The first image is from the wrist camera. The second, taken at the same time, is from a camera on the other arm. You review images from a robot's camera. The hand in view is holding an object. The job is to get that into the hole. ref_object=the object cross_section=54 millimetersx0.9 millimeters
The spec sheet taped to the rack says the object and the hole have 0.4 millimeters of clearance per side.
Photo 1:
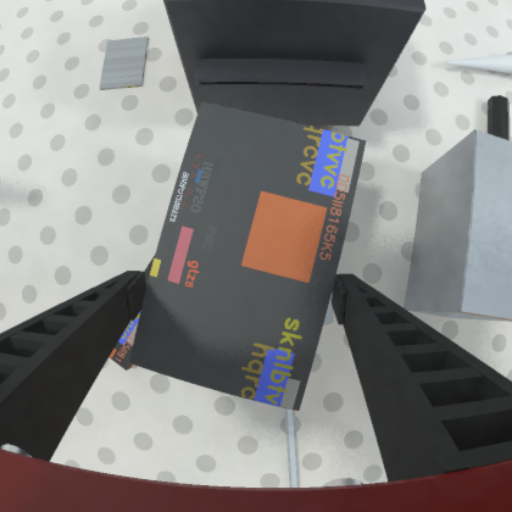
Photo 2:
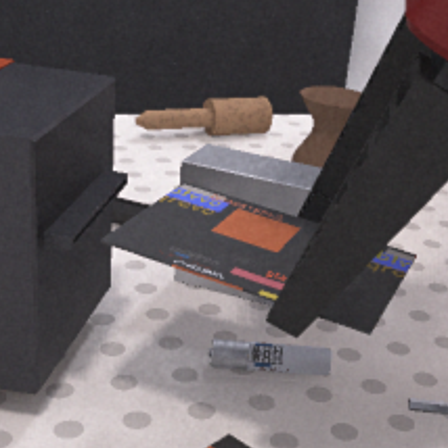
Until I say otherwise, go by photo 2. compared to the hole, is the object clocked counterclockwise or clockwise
counterclockwise
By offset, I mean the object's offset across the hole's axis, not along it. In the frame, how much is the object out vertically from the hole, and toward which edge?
2 mm, toward the top edge
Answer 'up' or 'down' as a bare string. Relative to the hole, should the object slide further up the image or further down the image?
down
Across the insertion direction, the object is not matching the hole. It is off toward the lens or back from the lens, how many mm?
Toward the lens, 1 mm.
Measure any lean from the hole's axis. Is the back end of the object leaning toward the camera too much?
Yes
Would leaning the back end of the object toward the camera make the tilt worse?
Yes
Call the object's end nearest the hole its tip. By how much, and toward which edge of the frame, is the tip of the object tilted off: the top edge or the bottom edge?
9° toward the top edge
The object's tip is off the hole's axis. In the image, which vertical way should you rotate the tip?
Down
